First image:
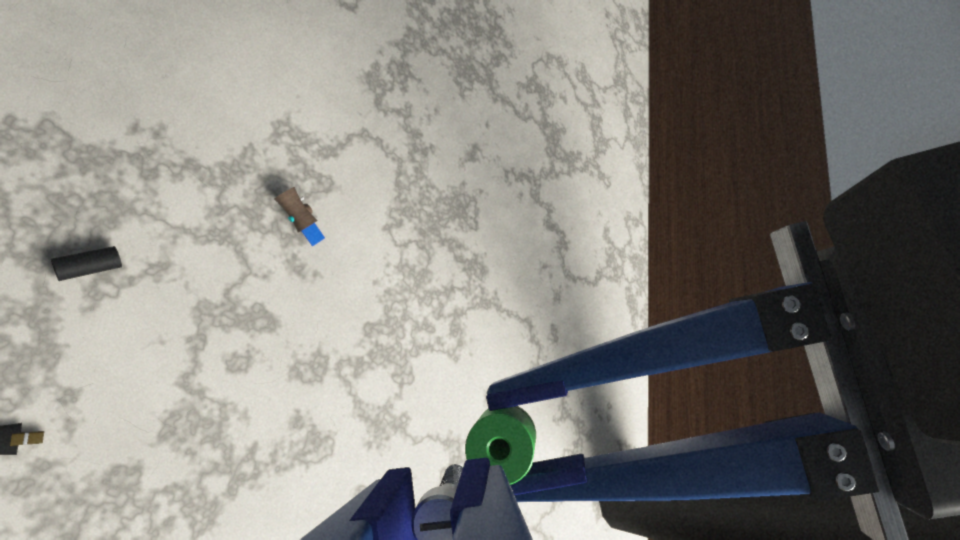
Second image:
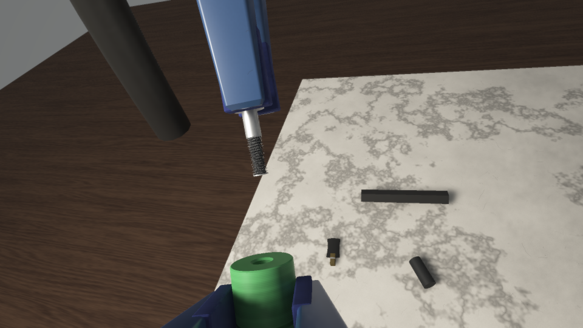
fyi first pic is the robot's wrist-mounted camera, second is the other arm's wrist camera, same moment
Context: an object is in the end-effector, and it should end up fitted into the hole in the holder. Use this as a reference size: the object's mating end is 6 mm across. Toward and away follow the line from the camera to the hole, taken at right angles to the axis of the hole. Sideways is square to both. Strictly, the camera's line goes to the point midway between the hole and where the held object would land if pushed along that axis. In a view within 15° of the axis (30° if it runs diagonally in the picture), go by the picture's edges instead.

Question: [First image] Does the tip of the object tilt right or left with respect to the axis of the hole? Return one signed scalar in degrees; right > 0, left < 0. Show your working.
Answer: Tip at [455, 475]
20 mm back along its center line: [445, 505]
If it were straight, that would be at [438, 502]
The difference has a component of 7.9 px right
At about 4.66 px/mm, that's 7.9 / 4.66 = 1.7 mm
Its back end leans asin(1.7 / 20) = 5° that way, so its tip points left
So: -5
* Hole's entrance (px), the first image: [499, 449]
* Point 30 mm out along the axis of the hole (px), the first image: [487, 478]
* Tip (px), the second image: [260, 174]
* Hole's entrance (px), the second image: [261, 260]
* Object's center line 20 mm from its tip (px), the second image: [251, 122]
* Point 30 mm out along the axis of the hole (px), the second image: [251, 174]
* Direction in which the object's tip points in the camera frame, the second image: [0.18, 0.98, 0.03]
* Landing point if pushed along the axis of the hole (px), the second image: [270, 253]
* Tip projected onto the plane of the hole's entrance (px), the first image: [473, 447]

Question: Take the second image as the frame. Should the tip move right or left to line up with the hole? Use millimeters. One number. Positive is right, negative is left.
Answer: -3.4

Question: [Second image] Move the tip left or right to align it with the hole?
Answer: Left
